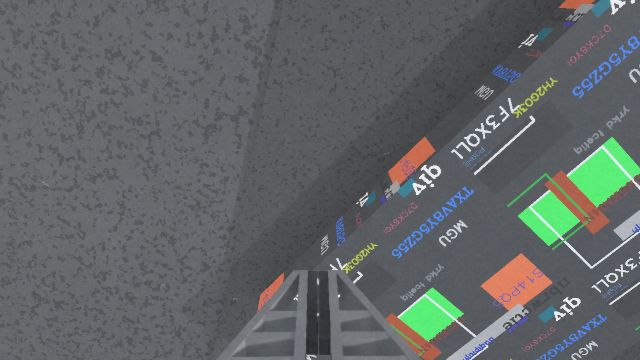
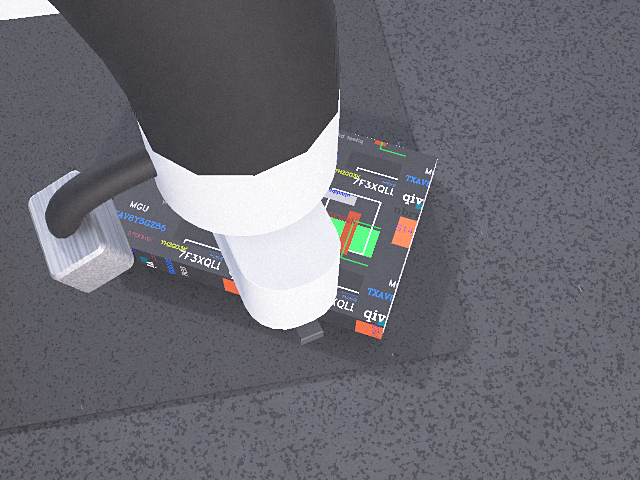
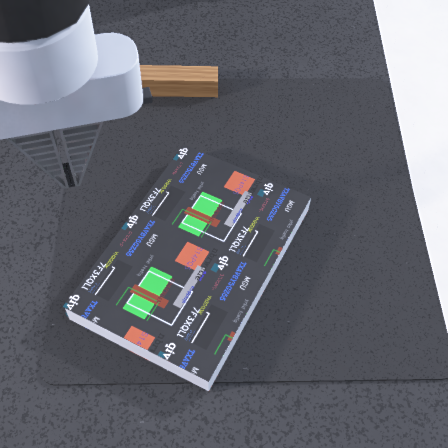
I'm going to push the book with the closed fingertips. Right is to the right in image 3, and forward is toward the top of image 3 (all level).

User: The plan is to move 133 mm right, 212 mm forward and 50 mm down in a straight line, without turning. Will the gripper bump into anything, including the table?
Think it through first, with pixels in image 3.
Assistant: Path of the gripper's tip: (71, 184) to (239, 51)
Height above the table: 84 mm to 35 mm
Nothing is in the way.
Answer: No
